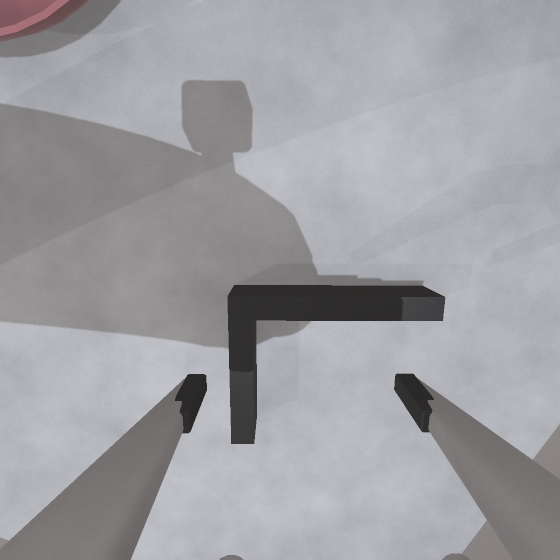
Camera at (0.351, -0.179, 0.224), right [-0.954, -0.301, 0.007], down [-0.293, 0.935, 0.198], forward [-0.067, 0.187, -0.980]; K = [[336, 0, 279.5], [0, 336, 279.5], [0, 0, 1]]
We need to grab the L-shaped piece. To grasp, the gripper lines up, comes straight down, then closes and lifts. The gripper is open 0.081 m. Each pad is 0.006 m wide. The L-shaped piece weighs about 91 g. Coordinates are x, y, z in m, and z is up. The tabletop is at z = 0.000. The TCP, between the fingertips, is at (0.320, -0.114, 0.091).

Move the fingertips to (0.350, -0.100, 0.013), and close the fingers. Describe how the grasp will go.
It's held firmly, and lifts cleanly.

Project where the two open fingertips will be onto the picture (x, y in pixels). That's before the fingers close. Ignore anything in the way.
(180, 329) and (303, 329)
